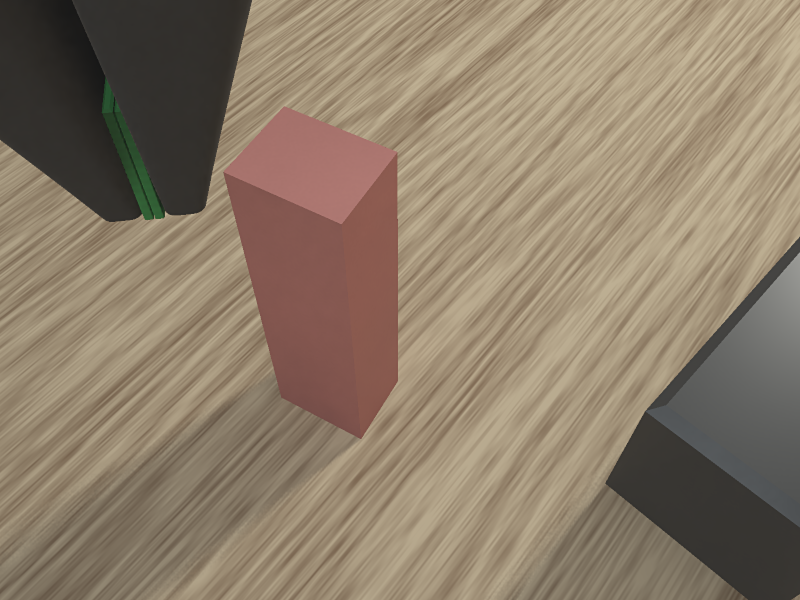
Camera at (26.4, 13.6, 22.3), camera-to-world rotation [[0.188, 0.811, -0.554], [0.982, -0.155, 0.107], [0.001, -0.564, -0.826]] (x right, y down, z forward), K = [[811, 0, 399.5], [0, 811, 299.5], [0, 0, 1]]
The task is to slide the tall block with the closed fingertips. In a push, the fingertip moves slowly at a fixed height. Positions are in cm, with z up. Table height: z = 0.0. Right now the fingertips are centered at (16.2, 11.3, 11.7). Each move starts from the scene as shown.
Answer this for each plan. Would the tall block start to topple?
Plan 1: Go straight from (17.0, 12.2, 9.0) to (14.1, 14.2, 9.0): Yes.
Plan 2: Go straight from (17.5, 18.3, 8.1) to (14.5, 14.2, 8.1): Yes.
